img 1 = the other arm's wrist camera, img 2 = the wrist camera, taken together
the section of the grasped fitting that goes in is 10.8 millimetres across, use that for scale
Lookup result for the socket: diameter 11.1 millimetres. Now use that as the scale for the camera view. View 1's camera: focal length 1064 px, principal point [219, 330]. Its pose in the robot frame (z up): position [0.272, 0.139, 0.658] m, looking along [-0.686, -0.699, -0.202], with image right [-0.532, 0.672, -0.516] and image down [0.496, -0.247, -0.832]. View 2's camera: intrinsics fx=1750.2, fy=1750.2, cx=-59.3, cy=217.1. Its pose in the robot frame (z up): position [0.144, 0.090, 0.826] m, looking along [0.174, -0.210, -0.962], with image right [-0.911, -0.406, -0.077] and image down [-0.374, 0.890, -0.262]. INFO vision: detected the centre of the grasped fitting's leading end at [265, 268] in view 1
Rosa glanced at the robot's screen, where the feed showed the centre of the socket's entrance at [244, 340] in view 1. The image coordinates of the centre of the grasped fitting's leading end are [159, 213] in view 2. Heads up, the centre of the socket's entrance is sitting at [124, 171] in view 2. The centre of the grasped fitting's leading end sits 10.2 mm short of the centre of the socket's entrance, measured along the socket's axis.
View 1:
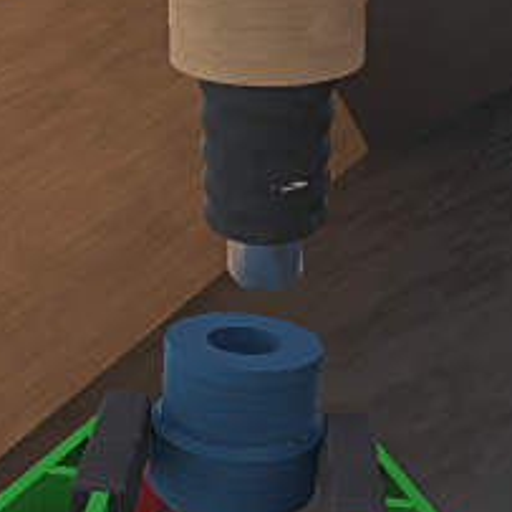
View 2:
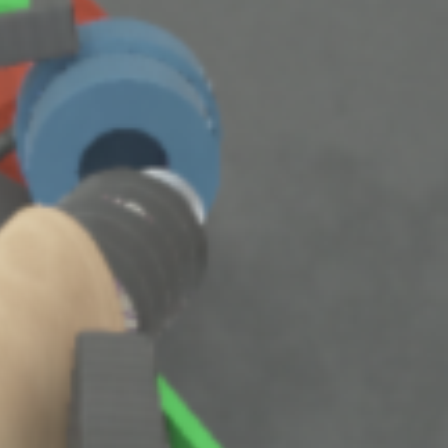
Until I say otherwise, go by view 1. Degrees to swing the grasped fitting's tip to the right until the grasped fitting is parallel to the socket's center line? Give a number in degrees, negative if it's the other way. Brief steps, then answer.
Tip at [265, 268]
30 mm back along its center line: [266, 82]
If it were straight, that would be at [286, 57]
The difference has a component of 17.0 px to the left
At about 7.6 px/mm, that's 17.0 / 7.6 = 2.2 mm
Its tail end leans asin(2.2 / 30) = 4° that way, so its tip points to the right
Answer: -4

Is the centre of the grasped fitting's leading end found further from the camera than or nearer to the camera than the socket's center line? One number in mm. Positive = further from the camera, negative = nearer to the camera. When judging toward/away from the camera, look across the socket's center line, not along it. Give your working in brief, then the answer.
View 1: tip at [265, 268], socket at [244, 340]
View 2: tip at [159, 213], socket at [124, 171]
Let g be the gap along the axis, d the offset away from view 1's camera, and s the offset to the right in view 1
s ≈ 2.1 mm
In view 1 it looks 10.6 mm out along the axis: 0.93 g + 0.36 d = 10.6
In view 2 it looks 3.2 mm across the axis (right is positive): 1.0 d = 3.2
Solving: g = 10.2 mm, d = 3.2 mm
Answer: +3.2

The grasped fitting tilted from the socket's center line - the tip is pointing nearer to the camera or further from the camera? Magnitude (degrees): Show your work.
If it were straight, the grasped fitting would be seen about 73° from end-on
It's seen about 52° from end-on
Its tail end leans 73 - 52 = 21° nearer to the camera, so its tip points further from the camera
Answer: 21° further

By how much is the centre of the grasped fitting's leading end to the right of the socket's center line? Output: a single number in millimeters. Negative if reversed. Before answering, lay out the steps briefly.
Tip at [265, 268], socket at [244, 340]
Gap along the axis ≈ 10.2 mm
Pushed straight in, it lands at [259, 333]
Its miss has a component of 14.3 px to the right
Scale that way ≈ 6.76 px/mm
Offset = 14.3 / 6.76 = 2.1 mm
Answer: +2.1
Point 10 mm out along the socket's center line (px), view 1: [250, 275]
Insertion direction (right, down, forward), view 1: [-0.08, 0.93, 0.35]
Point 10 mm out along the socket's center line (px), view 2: [129, 200]
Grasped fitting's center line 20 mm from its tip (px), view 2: [102, 274]
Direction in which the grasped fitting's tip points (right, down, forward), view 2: [0.41, -0.32, 0.85]
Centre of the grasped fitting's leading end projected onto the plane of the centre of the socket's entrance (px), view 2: [152, 183]

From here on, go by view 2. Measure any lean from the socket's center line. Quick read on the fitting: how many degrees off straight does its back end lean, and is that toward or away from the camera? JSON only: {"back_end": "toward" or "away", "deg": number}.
{"back_end": "toward", "deg": 5}

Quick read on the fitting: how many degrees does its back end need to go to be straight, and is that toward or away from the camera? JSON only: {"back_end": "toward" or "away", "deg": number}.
{"back_end": "away", "deg": 5}
